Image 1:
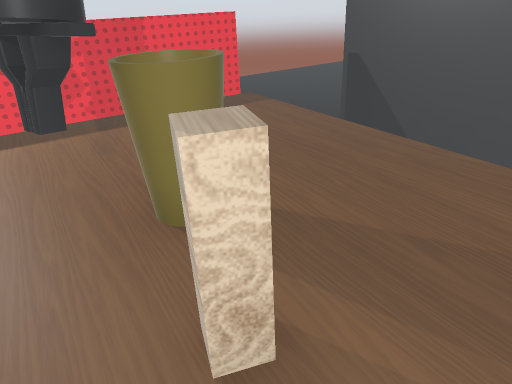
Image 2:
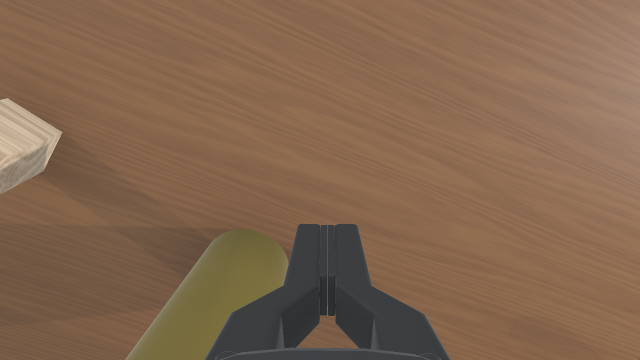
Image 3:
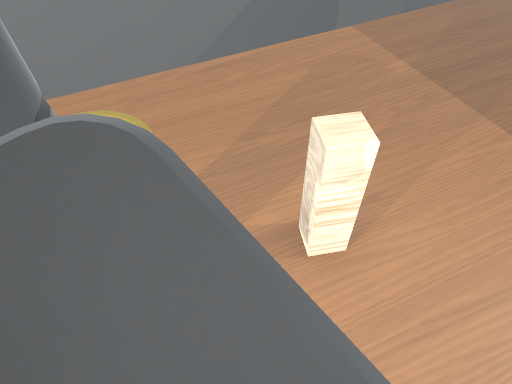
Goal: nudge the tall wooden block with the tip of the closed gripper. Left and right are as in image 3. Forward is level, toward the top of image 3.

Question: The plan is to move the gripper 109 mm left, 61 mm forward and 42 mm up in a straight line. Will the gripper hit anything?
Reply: No
